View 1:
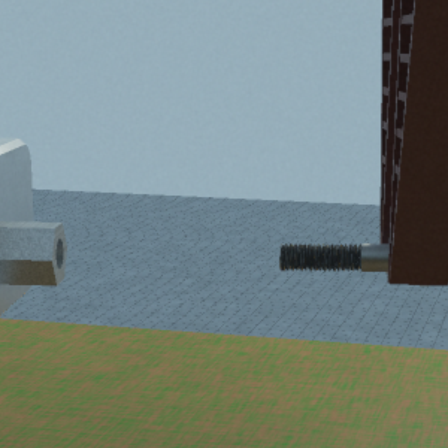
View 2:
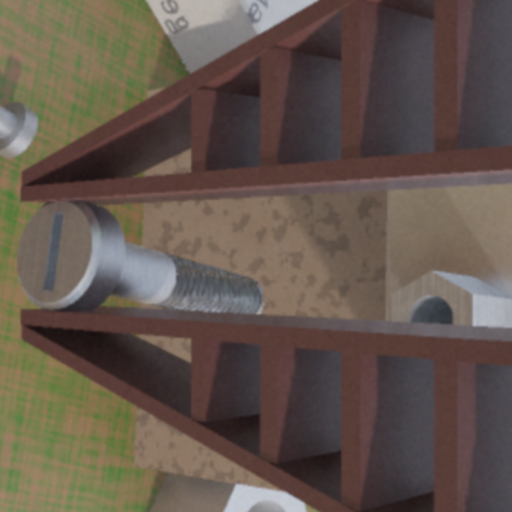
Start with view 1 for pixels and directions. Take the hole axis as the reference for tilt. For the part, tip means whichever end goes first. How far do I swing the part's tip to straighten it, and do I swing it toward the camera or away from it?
6°, toward the camera

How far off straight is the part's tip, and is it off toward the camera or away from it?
6°, away from the camera
